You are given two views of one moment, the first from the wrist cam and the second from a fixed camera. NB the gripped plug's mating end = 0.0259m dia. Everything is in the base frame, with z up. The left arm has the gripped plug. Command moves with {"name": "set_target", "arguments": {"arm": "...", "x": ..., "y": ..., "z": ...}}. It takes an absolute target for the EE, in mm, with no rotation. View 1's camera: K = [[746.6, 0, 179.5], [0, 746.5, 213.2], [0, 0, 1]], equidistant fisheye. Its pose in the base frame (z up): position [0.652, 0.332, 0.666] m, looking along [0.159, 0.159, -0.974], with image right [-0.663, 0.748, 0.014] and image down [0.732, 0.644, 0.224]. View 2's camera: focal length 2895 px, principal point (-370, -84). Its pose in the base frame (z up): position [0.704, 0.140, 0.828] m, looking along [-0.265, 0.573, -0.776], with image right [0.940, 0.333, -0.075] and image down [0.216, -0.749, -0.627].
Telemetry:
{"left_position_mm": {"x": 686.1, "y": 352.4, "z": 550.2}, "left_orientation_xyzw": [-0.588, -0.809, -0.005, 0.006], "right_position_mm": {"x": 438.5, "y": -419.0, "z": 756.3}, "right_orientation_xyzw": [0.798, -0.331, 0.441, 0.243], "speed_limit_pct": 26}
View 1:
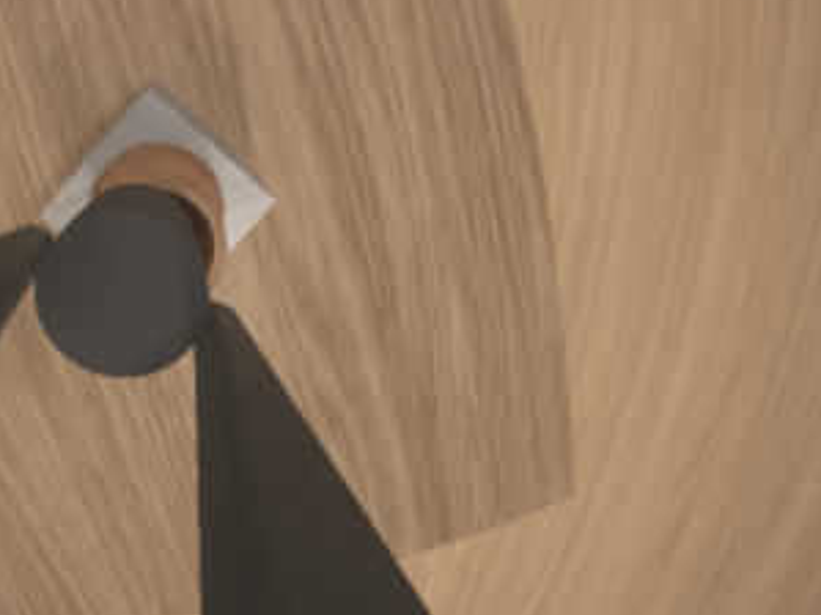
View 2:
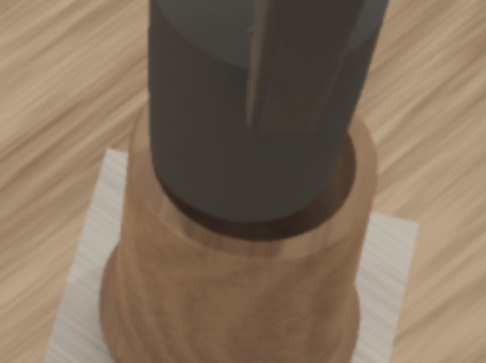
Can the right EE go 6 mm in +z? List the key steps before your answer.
Now at {"x": 438.5, "y": -419.0, "z": 756.3}
Move by {"x": 0.0, "y": 0.0, "z": 6.0}
x: 438.5 + 0.0 = 438.5
y: -419.0 + 0.0 = -419.0
z: 756.3 + 6.0 = 762.3
Answer: {"name": "set_target", "arguments": {"arm": "right", "x": 438.5, "y": -419.0, "z": 762.3}}

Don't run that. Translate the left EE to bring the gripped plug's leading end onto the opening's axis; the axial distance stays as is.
{"name": "set_target", "arguments": {"arm": "left", "x": 687.2, "y": 358.2, "z": 550.2}}

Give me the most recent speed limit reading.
26%
